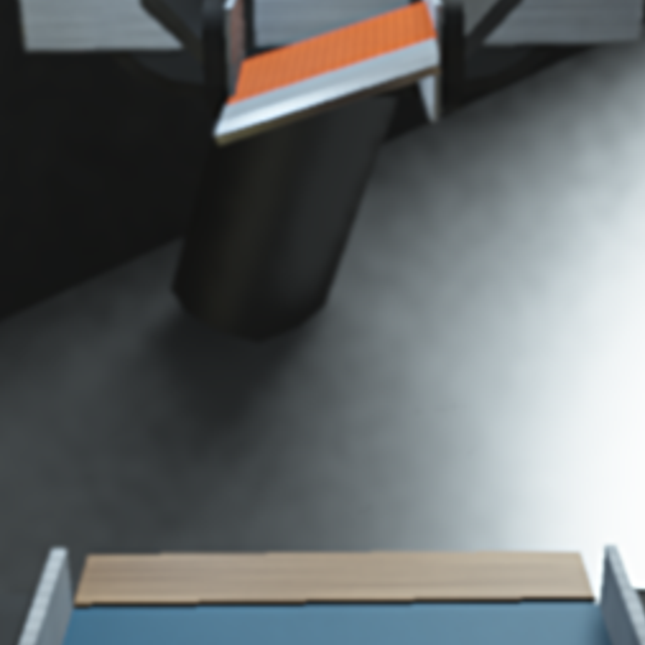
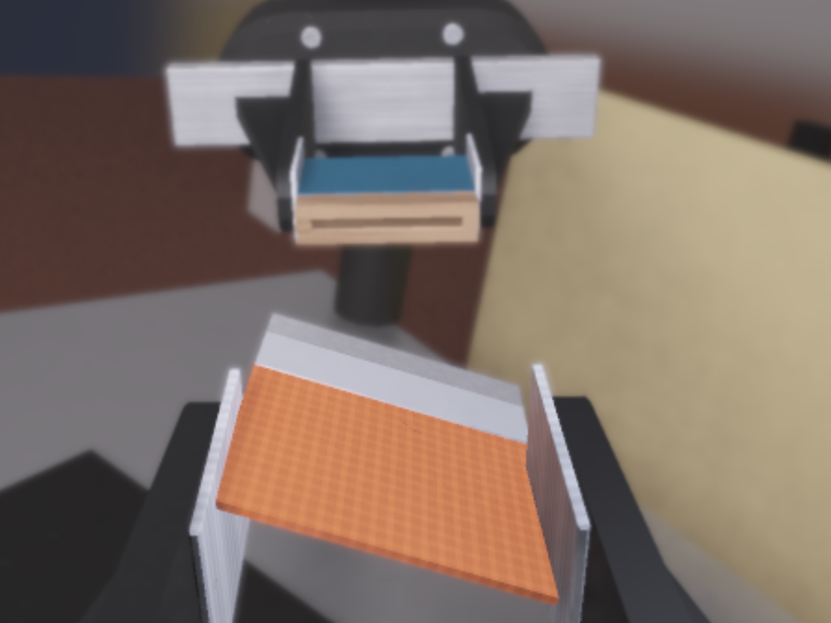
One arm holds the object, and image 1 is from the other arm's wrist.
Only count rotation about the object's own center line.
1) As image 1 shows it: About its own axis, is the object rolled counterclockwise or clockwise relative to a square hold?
counterclockwise
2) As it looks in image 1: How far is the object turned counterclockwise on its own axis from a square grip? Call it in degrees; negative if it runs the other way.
18
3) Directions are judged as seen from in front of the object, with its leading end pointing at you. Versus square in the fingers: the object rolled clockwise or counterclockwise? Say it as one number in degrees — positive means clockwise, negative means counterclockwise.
-18
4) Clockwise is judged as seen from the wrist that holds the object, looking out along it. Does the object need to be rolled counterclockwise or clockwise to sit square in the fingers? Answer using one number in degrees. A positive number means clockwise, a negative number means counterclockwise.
-18
